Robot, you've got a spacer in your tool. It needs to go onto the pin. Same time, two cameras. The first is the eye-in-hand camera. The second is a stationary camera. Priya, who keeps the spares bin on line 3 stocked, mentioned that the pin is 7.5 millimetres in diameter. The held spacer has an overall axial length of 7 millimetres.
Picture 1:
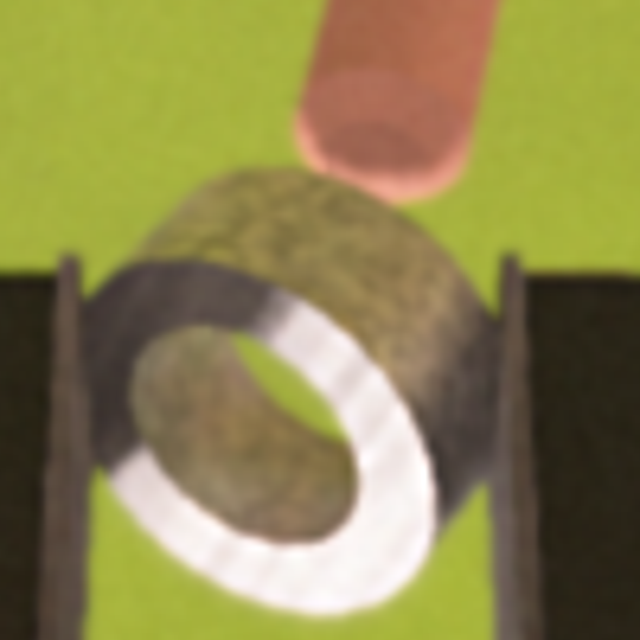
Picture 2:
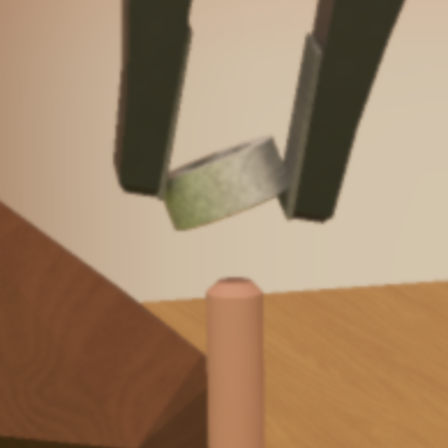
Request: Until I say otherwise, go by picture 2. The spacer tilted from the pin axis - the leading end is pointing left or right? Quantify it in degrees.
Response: right, 20.7°
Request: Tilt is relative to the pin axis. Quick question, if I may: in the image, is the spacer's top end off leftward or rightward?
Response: It is off 20.7° leftward.
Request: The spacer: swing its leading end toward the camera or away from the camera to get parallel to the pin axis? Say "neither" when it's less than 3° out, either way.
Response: away
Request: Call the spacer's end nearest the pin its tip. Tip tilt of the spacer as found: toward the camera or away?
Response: As found, the tip is tilted 5.0° toward the camera.
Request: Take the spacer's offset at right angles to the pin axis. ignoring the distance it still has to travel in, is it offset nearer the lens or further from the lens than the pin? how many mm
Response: nearer the lens, 0.6 mm
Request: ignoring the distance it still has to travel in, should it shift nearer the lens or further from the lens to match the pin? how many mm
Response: further from the lens, 0.6 mm
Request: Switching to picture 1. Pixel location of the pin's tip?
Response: [376, 160]
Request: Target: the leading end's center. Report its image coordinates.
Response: [336, 339]
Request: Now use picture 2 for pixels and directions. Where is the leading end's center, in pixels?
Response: [233, 208]
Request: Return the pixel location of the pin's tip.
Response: [234, 280]
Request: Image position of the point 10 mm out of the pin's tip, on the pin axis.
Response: [233, 205]
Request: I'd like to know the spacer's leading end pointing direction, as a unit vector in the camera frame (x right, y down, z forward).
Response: [0.34, 0.91, 0.22]
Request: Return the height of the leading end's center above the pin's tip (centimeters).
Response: 0.97 cm
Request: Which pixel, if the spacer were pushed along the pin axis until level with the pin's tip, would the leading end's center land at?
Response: [234, 281]
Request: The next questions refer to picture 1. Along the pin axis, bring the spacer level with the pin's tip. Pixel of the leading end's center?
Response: [375, 171]
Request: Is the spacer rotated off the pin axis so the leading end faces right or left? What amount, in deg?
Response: right, 20.9°
